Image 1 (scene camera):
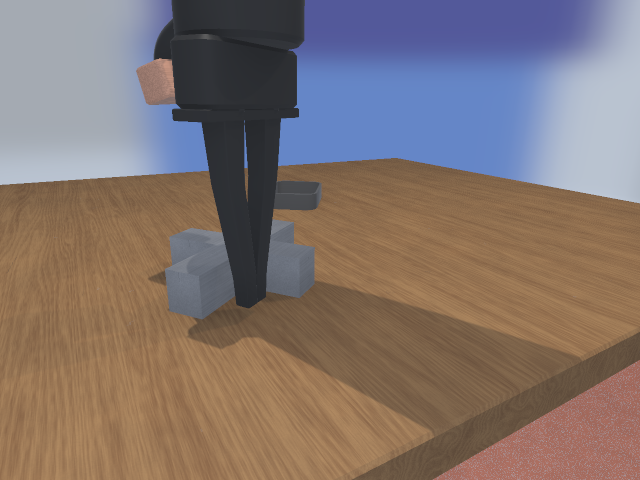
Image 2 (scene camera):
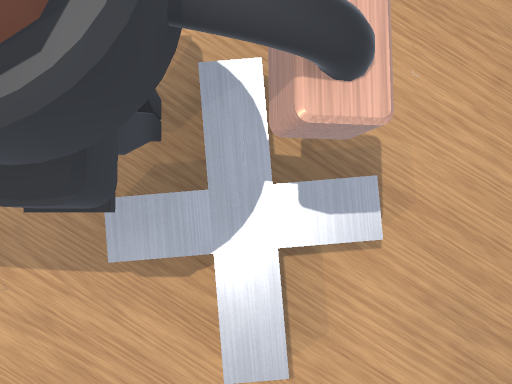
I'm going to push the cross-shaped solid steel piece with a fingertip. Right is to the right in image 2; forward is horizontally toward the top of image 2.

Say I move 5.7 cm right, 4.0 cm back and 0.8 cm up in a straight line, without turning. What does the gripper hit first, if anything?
The cross-shaped solid steel piece
